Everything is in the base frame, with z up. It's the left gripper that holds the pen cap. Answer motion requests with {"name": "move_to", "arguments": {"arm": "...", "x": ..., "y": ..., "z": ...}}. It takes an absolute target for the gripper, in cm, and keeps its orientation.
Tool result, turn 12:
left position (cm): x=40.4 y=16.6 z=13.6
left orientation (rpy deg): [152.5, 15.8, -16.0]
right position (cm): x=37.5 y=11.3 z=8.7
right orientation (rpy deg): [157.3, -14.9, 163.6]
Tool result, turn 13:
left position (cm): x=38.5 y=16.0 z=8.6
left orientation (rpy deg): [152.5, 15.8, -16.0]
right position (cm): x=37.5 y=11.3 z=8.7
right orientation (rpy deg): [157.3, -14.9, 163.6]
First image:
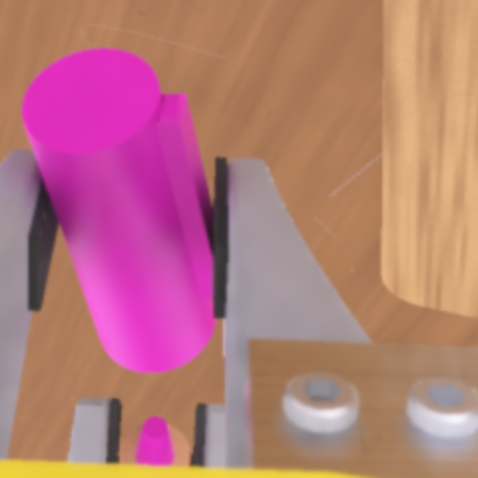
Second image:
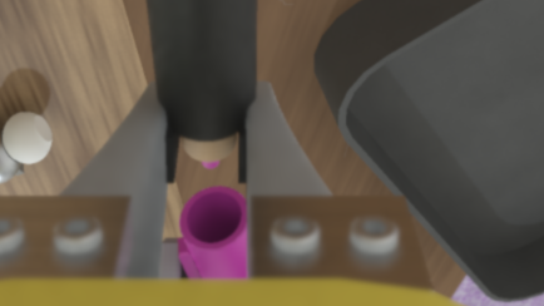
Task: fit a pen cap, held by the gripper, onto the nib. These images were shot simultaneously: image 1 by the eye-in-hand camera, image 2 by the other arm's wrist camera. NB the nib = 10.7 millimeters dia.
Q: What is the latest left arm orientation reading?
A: [152.5, 15.8, -16.0]

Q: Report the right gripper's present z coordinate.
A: 8.7
